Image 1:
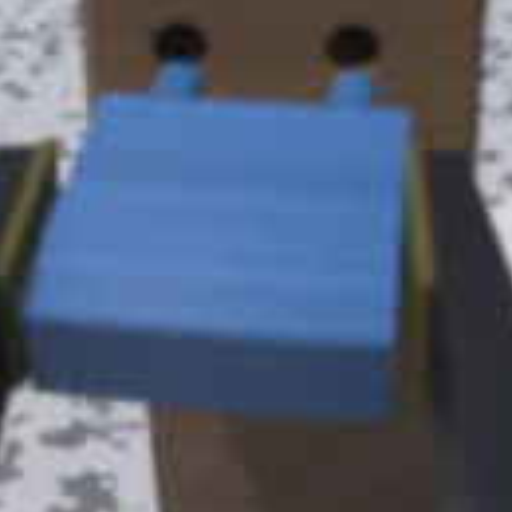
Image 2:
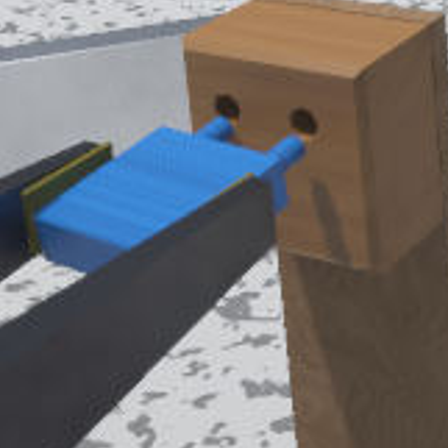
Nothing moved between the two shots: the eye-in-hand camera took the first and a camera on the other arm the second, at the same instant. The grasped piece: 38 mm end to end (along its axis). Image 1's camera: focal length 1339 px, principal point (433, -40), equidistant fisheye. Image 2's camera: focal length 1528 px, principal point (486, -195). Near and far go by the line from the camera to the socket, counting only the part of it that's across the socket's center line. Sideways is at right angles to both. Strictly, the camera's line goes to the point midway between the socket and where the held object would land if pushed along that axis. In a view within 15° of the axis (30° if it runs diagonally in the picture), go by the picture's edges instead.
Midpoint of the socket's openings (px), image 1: (266, 50)
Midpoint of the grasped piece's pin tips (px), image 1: (267, 83)
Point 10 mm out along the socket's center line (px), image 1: (261, 100)
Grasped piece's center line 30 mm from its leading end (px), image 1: (218, 301)
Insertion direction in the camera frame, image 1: [-0.07, -0.36, 0.93]
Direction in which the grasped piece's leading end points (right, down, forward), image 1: [0.02, -0.47, 0.88]
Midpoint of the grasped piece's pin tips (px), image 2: (261, 135)
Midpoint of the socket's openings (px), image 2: (264, 117)
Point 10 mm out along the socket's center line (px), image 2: (227, 141)
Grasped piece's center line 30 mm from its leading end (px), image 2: (133, 231)
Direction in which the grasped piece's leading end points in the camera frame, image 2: [0.54, -0.33, 0.77]
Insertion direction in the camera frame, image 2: [0.48, -0.22, 0.85]
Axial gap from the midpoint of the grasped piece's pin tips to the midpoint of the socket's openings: 1 mm
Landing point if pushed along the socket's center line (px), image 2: (266, 132)
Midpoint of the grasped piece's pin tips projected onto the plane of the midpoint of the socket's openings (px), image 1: (268, 77)
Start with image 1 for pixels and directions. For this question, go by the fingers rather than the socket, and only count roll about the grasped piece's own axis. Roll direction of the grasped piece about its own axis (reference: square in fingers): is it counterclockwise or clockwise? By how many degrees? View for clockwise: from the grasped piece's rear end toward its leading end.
0 deg
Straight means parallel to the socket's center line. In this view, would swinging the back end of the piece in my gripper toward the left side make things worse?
Yes
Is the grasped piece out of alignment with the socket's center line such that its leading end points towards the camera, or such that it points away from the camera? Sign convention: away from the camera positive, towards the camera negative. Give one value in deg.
-7
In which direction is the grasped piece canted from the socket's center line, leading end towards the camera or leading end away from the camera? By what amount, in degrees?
Towards, 7 deg
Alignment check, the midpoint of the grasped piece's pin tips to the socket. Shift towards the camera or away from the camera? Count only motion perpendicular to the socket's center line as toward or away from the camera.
Towards
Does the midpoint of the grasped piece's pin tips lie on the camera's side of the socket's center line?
No
